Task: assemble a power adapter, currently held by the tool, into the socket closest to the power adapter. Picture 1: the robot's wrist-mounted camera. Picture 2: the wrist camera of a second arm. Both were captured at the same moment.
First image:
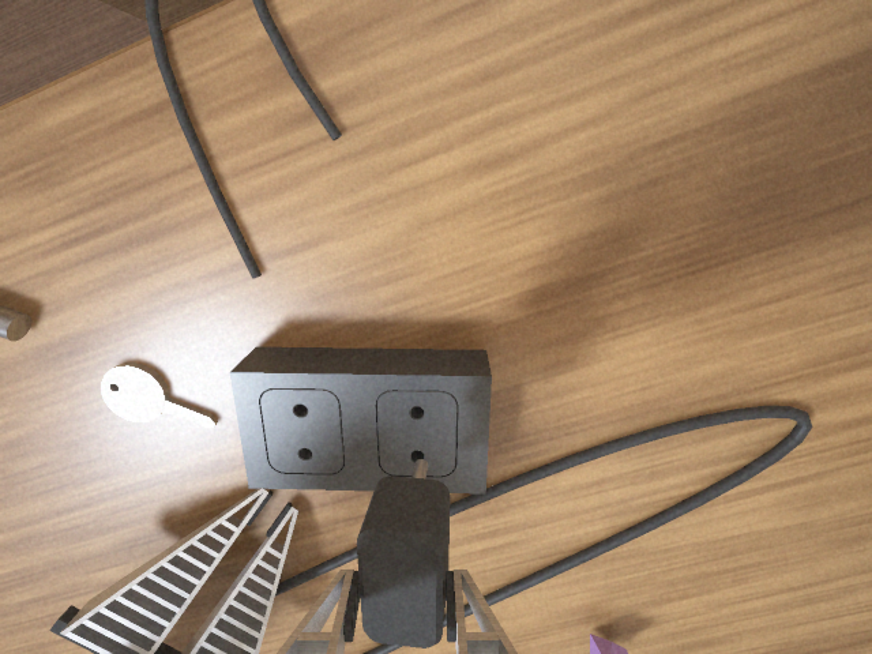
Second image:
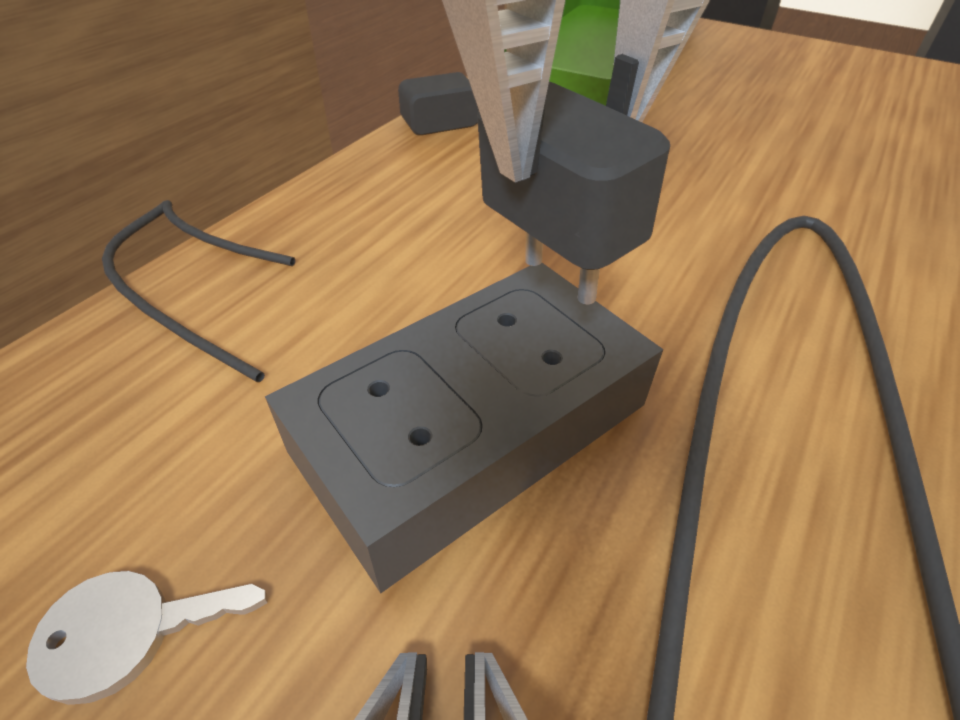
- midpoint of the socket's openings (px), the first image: x=417, y=435
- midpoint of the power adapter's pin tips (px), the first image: x=422, y=487
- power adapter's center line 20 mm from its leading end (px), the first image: x=412, y=532
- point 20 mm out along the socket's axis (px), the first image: x=413, y=468
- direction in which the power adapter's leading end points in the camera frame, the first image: [0.12, -0.34, 0.93]
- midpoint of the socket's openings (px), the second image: x=528, y=337
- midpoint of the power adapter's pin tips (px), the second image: x=559, y=280
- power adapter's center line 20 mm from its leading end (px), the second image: x=563, y=211
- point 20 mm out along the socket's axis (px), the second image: x=534, y=281
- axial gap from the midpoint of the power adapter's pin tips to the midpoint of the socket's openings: 22.6 mm
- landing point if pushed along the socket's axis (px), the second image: x=550, y=344
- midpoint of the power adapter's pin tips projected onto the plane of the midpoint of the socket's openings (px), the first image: x=425, y=448
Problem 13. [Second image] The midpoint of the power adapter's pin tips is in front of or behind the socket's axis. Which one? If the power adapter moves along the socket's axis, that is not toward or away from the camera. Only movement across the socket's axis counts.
in front
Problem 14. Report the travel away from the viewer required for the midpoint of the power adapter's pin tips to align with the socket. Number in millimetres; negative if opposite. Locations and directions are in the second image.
1.6
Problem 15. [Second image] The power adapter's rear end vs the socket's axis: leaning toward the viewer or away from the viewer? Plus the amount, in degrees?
3° toward
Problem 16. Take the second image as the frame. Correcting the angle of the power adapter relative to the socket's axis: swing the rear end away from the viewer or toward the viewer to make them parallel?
away
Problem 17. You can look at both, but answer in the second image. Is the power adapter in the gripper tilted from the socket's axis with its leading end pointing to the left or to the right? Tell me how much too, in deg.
3° right
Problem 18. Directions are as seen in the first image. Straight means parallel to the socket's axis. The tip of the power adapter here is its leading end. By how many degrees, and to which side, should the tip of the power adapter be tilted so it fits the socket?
5° to the left
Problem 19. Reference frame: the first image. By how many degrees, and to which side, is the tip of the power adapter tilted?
5° to the right
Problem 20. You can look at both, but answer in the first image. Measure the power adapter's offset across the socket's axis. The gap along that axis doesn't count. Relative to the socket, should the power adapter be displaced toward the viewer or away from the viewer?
Toward the viewer
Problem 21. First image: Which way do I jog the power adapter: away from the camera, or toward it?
toward
